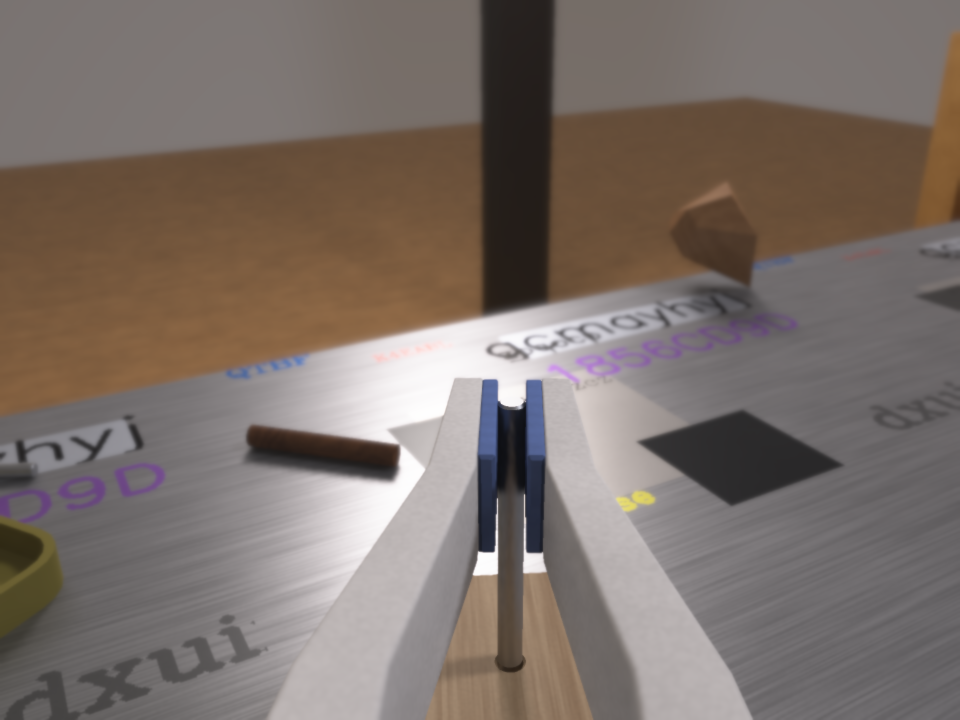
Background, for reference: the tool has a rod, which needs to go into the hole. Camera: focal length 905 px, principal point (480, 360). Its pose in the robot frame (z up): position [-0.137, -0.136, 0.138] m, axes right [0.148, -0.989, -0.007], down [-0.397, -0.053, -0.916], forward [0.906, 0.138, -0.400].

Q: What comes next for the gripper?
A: It's lined up and straight, so guide it straight in.
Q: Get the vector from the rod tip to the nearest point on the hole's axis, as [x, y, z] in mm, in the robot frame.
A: [0.0, -0.1, 0.0]
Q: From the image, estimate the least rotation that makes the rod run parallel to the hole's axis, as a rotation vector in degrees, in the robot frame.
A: [0, 0, 0]
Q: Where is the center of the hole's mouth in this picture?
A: (510, 661)
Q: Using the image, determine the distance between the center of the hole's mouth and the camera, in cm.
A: 16.6 cm
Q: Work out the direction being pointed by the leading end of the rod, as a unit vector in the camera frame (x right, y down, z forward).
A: [0.01, 0.92, 0.40]
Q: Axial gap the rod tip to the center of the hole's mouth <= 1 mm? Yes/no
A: yes
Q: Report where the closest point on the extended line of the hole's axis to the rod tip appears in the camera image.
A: (510, 660)
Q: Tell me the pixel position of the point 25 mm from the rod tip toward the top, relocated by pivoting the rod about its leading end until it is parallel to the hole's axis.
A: (510, 540)
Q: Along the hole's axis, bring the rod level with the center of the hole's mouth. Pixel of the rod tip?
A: (509, 661)
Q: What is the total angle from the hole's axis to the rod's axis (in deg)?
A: 0
